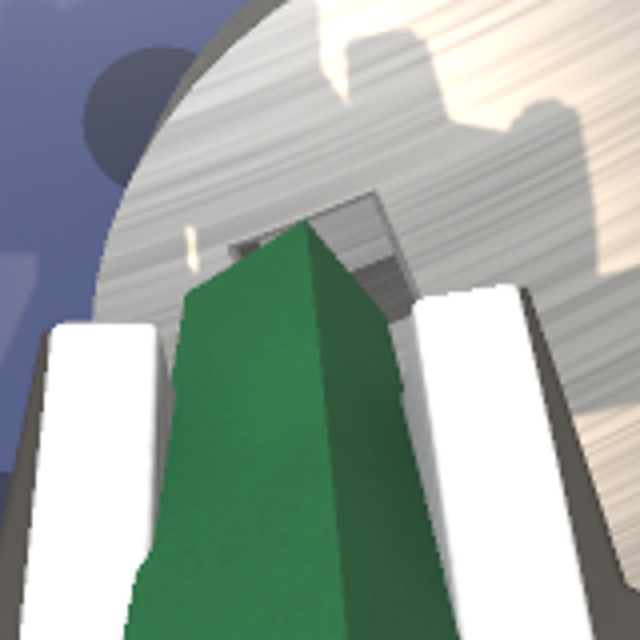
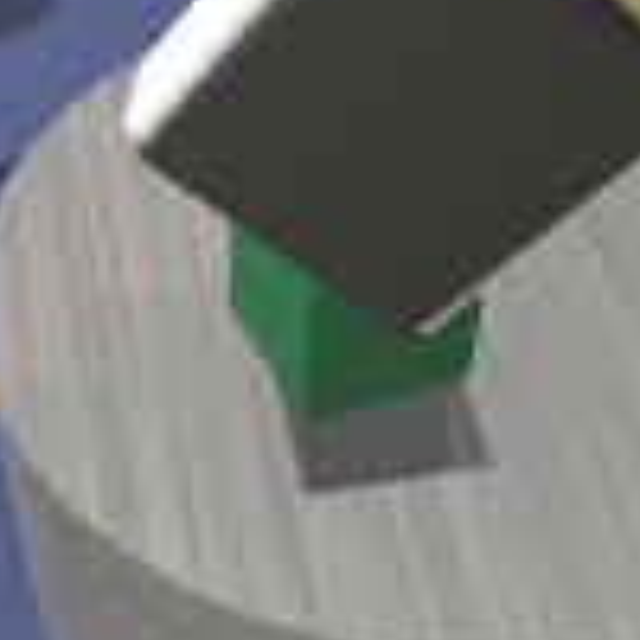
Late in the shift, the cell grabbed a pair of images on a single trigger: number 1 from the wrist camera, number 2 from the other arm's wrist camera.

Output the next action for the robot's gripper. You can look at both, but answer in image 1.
Tilt the held part's rear end 5 deg toward the camera, pivoting on its tip. Turn it 14 deg clockwise, as seen from its rear end. Shift the held part 4.7 mm right and 2.5 mm away from the camera. Then push it straight in.

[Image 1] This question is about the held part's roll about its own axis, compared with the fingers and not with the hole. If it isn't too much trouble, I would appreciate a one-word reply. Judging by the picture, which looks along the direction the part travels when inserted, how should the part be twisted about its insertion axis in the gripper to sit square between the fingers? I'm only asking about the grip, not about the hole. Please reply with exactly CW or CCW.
CW

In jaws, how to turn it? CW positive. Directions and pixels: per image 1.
+31°

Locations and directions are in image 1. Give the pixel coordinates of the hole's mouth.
(329, 284)

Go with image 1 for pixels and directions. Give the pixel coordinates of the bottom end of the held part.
(286, 303)

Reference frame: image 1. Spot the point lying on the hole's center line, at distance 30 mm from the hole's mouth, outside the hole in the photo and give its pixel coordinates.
(349, 389)

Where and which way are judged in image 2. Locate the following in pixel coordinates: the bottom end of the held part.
(347, 347)

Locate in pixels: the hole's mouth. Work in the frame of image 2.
(382, 408)

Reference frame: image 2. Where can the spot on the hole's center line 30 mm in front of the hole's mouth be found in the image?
(379, 116)

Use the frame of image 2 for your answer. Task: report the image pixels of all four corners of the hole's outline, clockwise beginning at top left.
(276, 360), (449, 335), (493, 458), (308, 487)

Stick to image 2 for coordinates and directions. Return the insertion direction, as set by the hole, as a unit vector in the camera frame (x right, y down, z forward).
[-0.02, 0.67, 0.74]

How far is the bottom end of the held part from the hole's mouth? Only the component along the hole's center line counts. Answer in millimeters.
11.3 mm

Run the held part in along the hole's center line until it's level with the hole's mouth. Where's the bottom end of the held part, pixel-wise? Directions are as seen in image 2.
(350, 446)

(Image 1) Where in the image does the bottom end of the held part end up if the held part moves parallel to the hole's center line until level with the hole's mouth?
(284, 270)

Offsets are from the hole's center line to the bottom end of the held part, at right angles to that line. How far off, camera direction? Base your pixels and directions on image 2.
4.5 mm too close to the camera.

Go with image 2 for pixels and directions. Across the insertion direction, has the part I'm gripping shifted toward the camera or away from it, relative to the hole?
It has shifted toward the camera.
